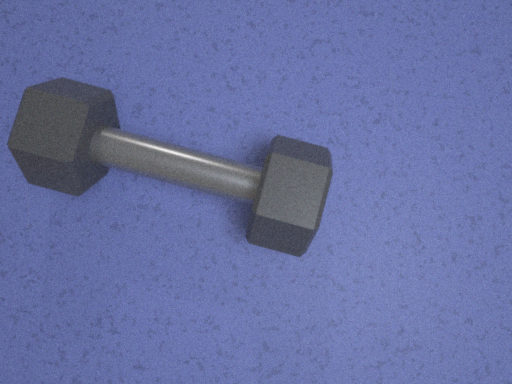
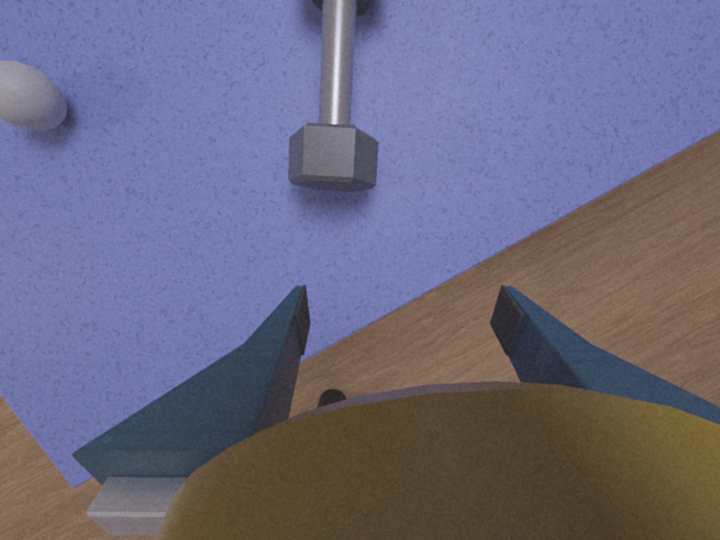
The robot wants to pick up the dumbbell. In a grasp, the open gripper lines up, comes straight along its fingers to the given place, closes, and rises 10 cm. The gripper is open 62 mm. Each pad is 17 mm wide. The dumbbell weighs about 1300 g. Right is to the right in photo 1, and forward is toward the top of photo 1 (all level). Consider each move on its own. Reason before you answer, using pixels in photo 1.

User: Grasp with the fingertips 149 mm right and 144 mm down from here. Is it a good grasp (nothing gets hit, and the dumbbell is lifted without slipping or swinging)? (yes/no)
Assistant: Open fingertips: (169, 217) and (192, 119)
Their height above the table: 26 mm
Way in: clear.
The fingers overlap it by 20 mm from their tips.
Width at the pads: 24 mm
Once gripped, the pads press on it about 5° from head-on.
Weight: about 1300 g
Center of mass: (178, 165)
The pads can hold that.
Answer: yes

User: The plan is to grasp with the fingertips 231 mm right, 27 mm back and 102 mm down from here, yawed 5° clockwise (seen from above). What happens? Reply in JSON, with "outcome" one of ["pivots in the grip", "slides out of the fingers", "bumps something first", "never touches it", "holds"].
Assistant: Open fingertips: (309, 268) and (344, 151)
Their height above the table: 69 mm
Way in: clear.
Between the pads: nothing. They close 7 mm short of it.
Answer: {"outcome": "never touches it"}

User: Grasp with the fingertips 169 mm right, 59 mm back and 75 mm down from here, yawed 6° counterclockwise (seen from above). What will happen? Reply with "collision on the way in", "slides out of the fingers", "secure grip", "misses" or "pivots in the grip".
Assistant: Open fingertips: (188, 352) and (204, 207)
Their height above the table: 95 mm
Way in: clear.
Between the pads: nothing. They close 44 mm short of it.
Answer: misses

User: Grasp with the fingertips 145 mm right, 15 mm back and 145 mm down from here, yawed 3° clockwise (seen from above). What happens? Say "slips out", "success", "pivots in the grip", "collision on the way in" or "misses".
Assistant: Open fingertips: (160, 241) and (188, 143)
Their height above the table: 25 mm
Way in: clear.
The fingers overlap it by 21 mm from their tips.
Width at the pads: 23 mm
Once gripped, the pads press on it head-on.
Weight: about 1300 g
Center of mass: (178, 165)
The pads can hold that.
Answer: success

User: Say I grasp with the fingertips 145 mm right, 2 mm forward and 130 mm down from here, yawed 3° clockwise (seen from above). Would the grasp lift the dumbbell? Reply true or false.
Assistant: Open fingertips: (153, 212) and (183, 110)
Their height above the table: 41 mm
Way in: clear.
The fingers overlap it by 4 mm from their tips.
They meet a corner or a slope.
That's too steep for friction to hold.
Answer: false

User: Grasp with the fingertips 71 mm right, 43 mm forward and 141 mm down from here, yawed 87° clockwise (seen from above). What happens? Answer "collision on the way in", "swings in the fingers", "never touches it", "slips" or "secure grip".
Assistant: Open fingertips: (4, 90) and (104, 105)
Their height above the table: 30 mm
Way in: a finger hits the dumbbell at (92, 97).
Answer: collision on the way in
